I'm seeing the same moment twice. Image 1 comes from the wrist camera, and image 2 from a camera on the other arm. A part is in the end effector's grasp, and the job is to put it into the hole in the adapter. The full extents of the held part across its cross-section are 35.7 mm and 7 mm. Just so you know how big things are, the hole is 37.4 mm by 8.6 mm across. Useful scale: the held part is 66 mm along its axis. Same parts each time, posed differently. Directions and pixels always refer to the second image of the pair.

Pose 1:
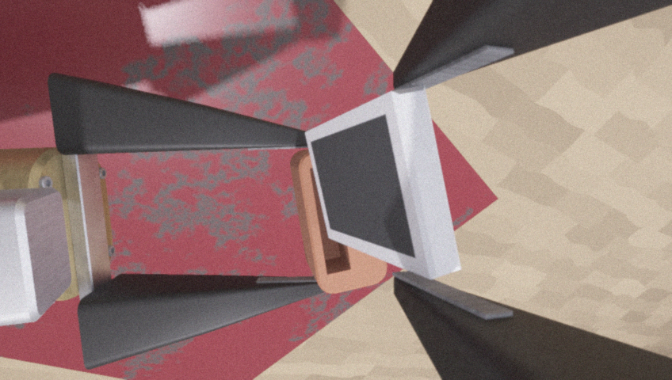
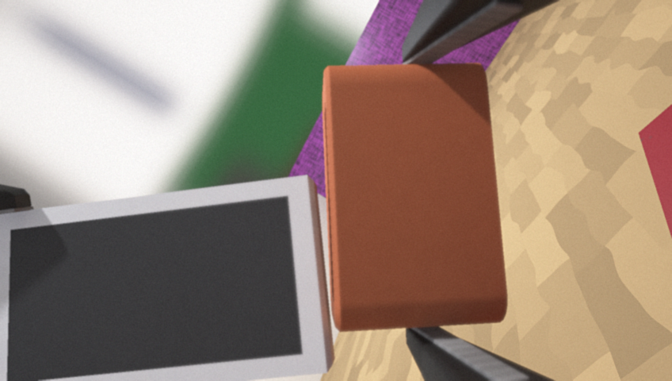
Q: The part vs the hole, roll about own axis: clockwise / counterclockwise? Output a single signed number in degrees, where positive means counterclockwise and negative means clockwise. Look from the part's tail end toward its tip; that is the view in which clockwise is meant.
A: 2.8

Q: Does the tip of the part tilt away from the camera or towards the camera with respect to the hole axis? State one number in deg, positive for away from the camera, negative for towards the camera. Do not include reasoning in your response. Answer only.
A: -7.1

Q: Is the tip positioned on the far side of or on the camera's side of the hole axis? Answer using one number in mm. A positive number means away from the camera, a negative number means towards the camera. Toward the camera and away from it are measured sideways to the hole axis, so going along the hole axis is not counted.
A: 0

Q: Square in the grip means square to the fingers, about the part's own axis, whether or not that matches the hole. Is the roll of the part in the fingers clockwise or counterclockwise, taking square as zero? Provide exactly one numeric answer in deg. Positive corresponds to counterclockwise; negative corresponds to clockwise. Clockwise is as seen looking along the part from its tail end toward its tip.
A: 13.0

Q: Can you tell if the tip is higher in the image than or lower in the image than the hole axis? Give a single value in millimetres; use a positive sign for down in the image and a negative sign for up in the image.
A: 13
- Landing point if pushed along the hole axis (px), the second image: (332, 268)

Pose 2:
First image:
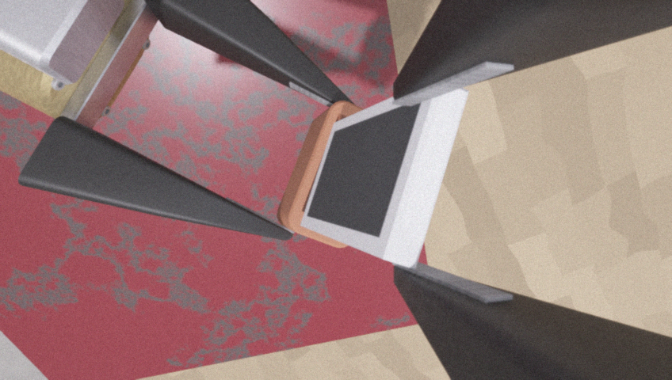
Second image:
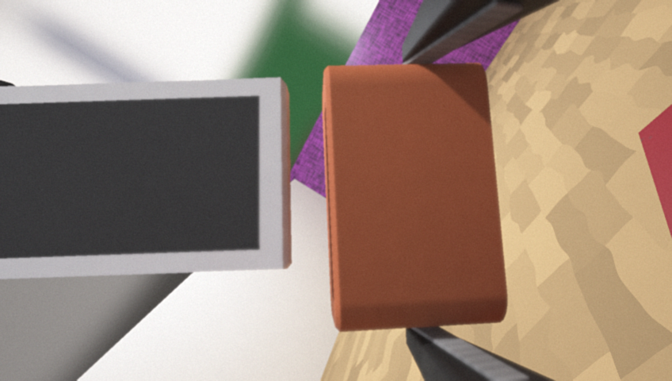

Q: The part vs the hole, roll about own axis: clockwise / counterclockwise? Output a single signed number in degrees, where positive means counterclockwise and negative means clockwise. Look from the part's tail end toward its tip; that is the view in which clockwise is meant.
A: 2.9

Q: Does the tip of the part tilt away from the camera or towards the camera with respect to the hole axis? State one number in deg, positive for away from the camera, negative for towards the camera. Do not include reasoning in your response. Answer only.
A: -2.9

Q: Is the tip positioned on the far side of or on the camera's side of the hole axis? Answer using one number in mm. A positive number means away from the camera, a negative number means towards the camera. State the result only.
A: -1

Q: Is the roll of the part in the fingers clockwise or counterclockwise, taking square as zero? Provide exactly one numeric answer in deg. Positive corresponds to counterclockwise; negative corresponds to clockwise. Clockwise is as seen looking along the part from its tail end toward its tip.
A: -19.0

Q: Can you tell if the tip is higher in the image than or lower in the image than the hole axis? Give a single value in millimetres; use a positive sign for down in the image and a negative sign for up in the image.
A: -6
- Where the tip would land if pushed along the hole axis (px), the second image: (328, 171)

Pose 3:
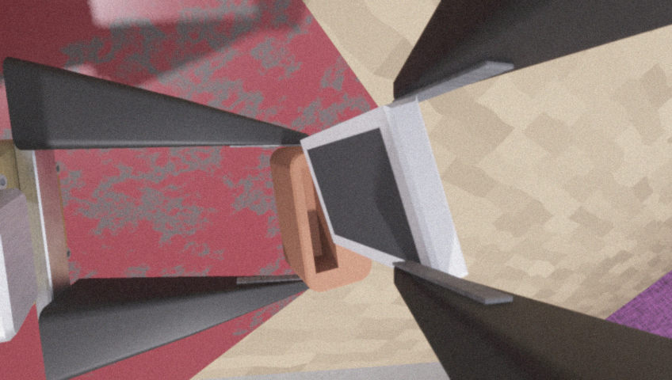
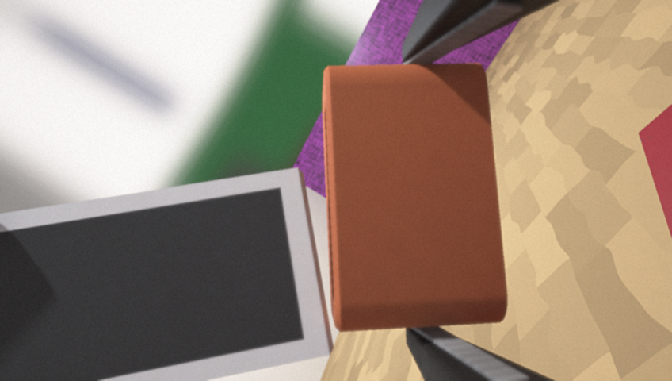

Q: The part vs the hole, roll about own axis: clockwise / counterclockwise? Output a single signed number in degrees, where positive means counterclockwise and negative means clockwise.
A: 8.6

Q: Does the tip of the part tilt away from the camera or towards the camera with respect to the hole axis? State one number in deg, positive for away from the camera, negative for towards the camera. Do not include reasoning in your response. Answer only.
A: 2.5

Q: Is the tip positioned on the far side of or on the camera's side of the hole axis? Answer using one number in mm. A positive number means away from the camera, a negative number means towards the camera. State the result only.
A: 2

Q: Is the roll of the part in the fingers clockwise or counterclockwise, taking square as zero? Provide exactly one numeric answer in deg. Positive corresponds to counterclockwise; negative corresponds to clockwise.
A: 18.6

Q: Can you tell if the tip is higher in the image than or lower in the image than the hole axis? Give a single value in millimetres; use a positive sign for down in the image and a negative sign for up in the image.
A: 11
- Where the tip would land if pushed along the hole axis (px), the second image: (330, 256)

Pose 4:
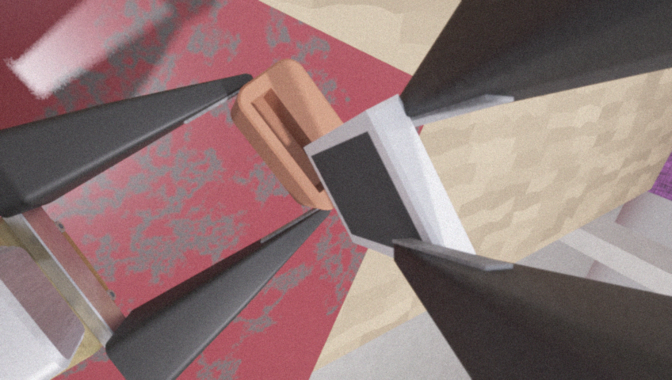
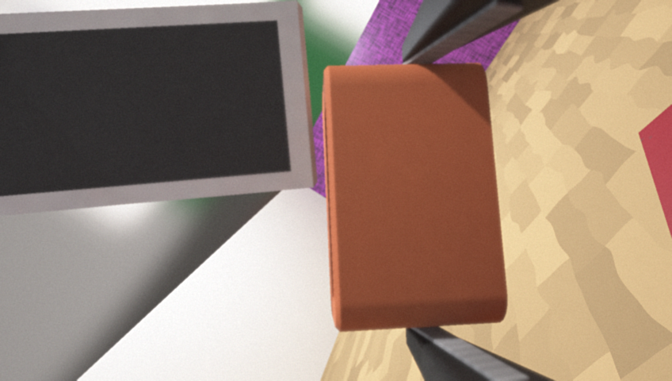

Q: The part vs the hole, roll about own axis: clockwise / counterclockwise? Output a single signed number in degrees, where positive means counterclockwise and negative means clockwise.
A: -10.5

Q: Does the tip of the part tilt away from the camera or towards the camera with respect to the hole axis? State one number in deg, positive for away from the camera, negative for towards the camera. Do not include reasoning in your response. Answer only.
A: 2.9

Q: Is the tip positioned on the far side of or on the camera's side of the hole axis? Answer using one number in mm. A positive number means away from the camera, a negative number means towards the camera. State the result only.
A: 5

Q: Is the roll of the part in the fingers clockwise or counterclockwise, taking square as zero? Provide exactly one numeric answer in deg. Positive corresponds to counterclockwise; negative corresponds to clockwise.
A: 27.7

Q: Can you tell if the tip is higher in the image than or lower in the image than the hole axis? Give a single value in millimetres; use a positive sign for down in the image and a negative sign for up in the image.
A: -21
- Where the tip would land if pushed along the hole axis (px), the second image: (324, 97)

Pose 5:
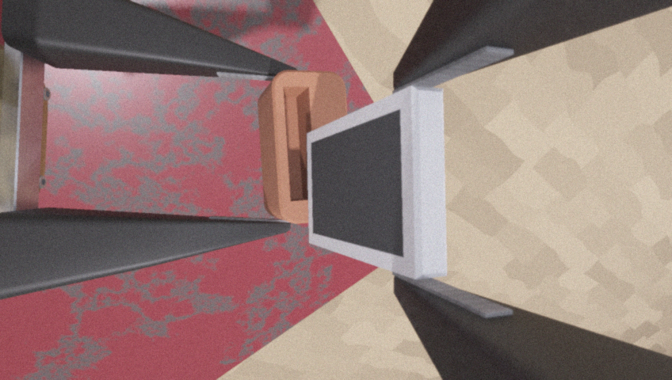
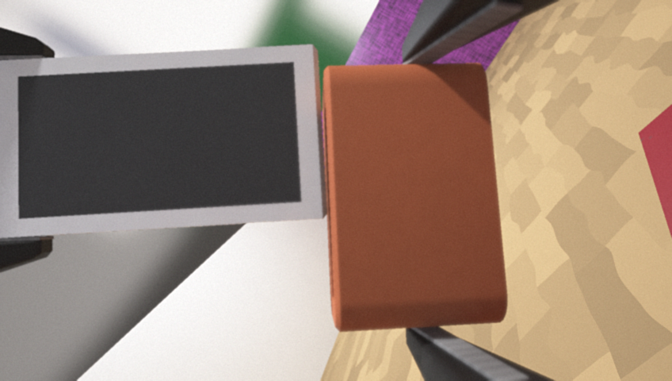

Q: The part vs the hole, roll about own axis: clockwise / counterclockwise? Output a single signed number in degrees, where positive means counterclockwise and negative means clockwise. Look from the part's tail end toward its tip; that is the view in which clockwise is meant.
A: -2.8

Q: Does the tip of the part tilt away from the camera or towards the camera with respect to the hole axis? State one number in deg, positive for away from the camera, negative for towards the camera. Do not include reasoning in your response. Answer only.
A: -2.0

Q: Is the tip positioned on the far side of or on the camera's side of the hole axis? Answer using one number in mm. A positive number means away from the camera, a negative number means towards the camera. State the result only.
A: 7

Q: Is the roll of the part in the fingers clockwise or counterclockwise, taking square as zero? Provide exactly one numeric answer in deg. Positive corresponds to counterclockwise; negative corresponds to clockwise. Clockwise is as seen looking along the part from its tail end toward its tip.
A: 0.5

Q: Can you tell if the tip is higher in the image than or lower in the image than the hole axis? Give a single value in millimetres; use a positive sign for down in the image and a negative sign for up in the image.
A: -14
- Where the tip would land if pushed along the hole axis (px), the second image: (325, 133)

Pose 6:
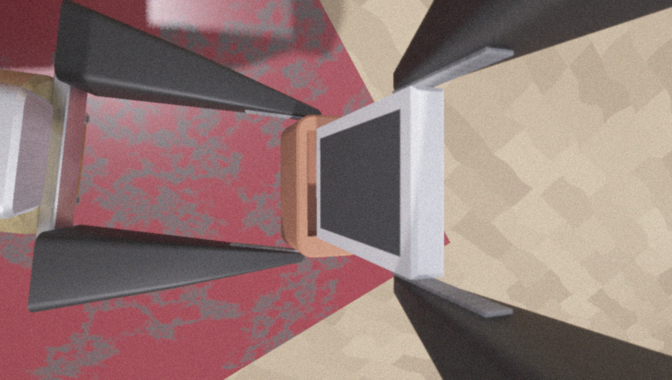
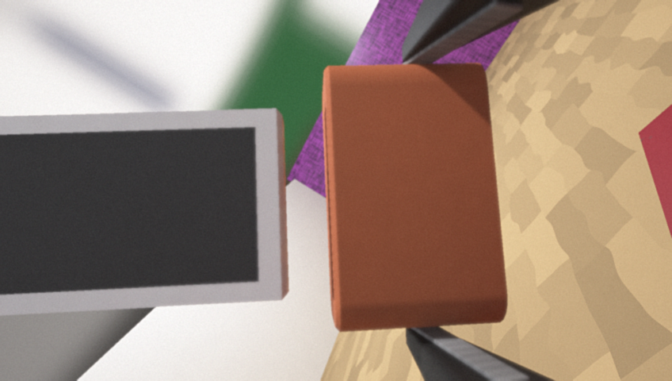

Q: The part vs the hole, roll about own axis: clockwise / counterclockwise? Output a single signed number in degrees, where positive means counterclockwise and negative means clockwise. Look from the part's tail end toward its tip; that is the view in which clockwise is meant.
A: 0.0

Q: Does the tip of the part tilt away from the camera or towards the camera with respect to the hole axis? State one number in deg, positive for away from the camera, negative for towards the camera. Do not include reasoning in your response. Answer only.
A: 0.0

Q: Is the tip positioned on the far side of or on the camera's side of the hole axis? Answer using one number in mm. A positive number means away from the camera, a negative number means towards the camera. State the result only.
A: 0

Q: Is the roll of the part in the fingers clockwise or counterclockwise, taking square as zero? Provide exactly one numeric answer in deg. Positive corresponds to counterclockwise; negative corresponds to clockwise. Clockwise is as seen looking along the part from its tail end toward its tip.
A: 0.0

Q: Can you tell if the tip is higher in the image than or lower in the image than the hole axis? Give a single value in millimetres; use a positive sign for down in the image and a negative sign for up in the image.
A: 0
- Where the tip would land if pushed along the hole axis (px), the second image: (329, 201)
